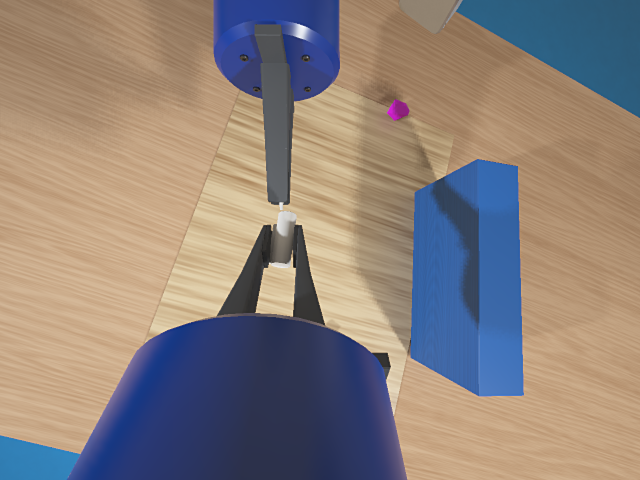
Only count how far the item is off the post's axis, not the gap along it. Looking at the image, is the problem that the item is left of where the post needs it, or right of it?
It's right of it.

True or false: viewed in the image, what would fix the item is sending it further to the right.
False

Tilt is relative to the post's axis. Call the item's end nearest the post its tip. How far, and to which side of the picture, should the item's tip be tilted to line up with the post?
7° to the left

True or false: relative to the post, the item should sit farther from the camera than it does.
True

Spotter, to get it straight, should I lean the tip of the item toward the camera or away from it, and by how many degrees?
Toward the camera, 13°
